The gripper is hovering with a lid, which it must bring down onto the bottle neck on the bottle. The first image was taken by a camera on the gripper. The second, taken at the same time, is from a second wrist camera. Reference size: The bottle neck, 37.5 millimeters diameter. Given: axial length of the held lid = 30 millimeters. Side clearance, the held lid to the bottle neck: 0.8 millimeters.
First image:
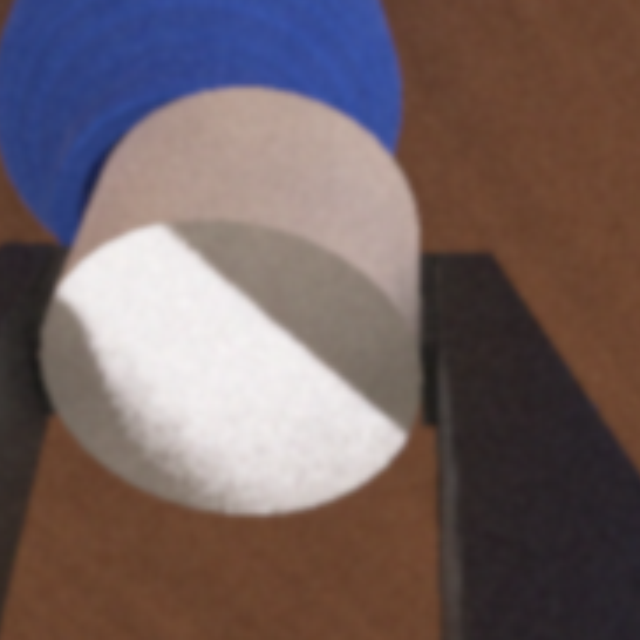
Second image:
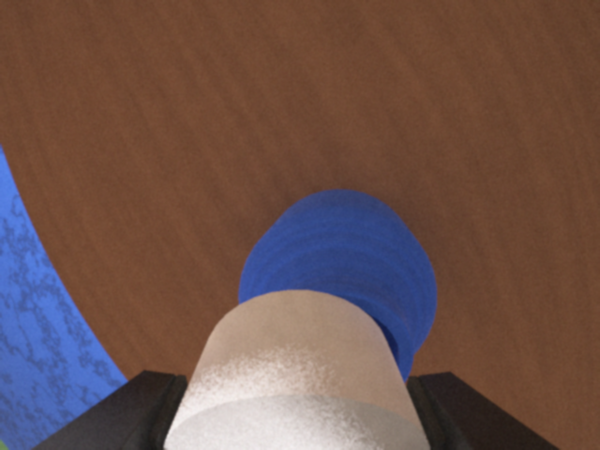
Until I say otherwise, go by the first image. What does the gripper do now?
Swing the lid's tail end 8° right, pivoting on its leading end. Shift the lid 8 mm left. Then slide it straight on.
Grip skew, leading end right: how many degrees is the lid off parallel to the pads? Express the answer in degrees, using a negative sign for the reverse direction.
0
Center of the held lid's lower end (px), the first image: (255, 231)
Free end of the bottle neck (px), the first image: (194, 218)
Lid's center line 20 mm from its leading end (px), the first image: (238, 325)
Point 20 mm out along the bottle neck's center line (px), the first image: (192, 308)
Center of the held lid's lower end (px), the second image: (297, 372)
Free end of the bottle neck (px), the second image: (333, 364)
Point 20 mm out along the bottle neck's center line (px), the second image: (328, 426)
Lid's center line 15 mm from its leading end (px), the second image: (296, 420)
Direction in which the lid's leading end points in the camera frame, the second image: [0.00, -0.23, 0.97]
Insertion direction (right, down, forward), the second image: [0.13, -0.23, 0.97]
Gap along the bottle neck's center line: 4 mm
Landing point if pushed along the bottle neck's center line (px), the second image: (299, 362)
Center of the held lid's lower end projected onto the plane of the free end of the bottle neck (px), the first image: (254, 215)
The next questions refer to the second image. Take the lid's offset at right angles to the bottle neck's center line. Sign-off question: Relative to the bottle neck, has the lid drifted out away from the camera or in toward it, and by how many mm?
Out away from the camera, 1 mm
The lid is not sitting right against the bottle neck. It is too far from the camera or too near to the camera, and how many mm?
Too far from the camera, by 1 mm.
